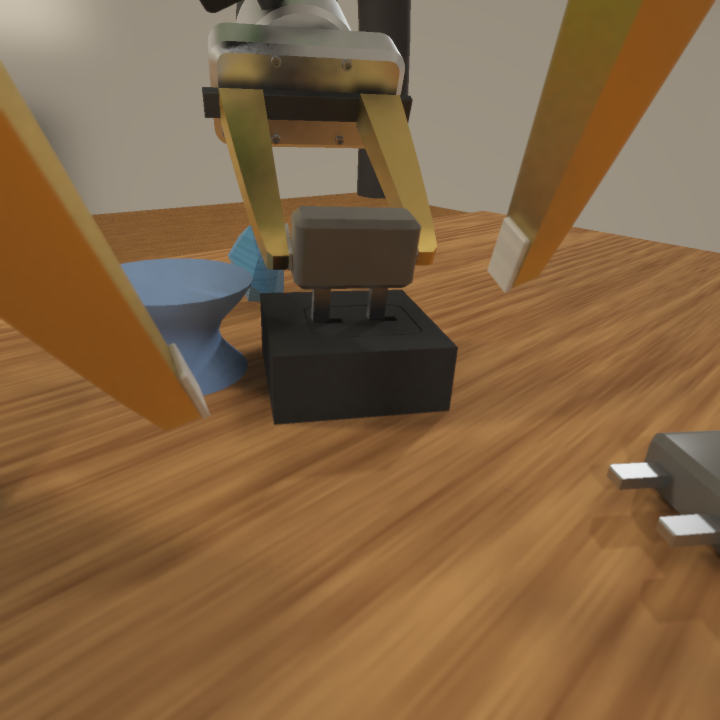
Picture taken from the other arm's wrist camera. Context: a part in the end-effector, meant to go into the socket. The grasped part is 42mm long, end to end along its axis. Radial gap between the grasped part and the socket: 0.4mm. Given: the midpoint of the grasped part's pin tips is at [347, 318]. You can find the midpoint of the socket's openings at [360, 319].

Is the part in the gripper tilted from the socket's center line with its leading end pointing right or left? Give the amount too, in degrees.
2.6 deg left
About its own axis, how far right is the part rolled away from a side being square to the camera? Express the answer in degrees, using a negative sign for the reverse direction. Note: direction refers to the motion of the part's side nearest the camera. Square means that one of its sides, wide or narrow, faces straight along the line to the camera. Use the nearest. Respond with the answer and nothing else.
13.8
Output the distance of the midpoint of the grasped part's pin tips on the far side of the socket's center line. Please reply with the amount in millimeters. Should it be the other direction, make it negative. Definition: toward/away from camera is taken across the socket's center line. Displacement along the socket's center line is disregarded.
-1
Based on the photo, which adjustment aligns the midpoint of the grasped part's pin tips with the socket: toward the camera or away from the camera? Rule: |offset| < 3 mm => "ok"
ok
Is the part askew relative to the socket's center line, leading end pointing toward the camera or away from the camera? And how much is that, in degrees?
8.8 deg away
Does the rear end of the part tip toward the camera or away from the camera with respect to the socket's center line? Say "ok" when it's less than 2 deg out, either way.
toward
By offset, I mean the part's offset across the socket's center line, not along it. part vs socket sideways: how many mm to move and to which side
5 mm, right
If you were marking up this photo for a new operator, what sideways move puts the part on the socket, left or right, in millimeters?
Right, 5 mm
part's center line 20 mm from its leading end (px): [352, 271]
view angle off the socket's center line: 69.4 deg
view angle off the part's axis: 60.6 deg
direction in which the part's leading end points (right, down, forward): [-0.09, 0.83, 0.55]
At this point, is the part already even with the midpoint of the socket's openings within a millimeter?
yes
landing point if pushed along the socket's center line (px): [347, 320]
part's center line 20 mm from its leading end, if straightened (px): [349, 268]
